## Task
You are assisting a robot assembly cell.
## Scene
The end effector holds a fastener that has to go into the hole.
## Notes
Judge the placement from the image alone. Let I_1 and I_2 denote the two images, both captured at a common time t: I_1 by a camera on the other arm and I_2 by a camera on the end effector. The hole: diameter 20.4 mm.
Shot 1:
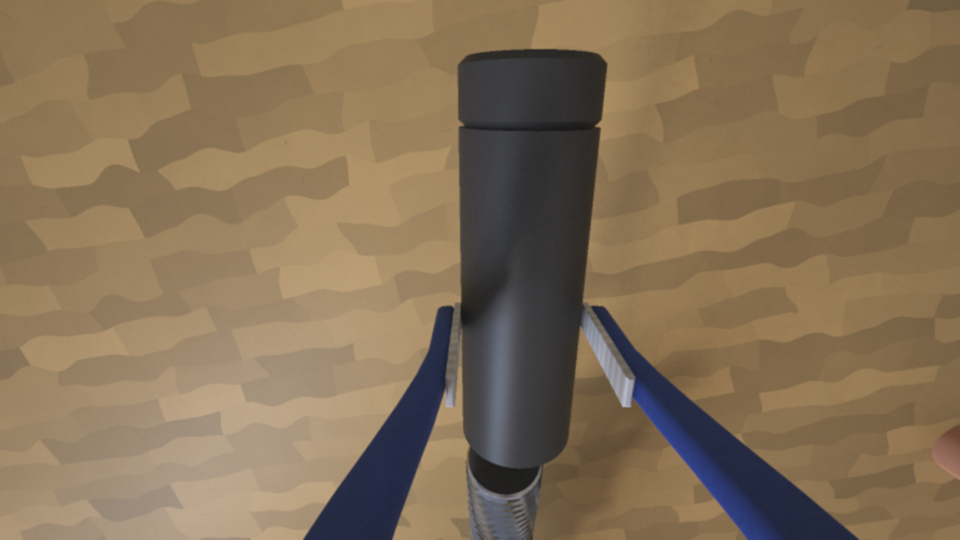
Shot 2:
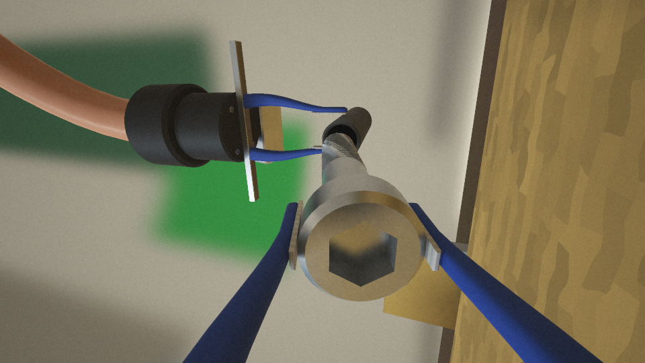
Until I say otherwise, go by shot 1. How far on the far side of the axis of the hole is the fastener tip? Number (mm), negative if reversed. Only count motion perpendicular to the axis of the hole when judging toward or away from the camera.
-0.3
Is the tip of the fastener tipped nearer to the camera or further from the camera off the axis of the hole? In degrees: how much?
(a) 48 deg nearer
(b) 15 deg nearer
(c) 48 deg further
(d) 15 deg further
b
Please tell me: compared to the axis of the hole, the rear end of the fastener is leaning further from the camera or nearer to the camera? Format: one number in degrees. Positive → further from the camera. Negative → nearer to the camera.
15
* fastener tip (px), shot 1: (504,457)
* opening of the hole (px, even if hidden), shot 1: (515,424)
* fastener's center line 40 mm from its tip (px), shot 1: (501,526)
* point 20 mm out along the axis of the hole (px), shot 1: (512,485)
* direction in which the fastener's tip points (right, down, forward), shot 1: [-0.02, -0.81, -0.58]
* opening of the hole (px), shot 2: (341,140)
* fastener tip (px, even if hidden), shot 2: (337,148)
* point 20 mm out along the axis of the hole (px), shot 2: (334,148)
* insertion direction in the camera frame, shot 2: [0.26, -0.34, 0.91]
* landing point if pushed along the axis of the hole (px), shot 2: (341,144)
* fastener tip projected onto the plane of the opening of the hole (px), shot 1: (505,425)
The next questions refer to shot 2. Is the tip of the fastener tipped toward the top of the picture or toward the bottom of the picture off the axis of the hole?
down
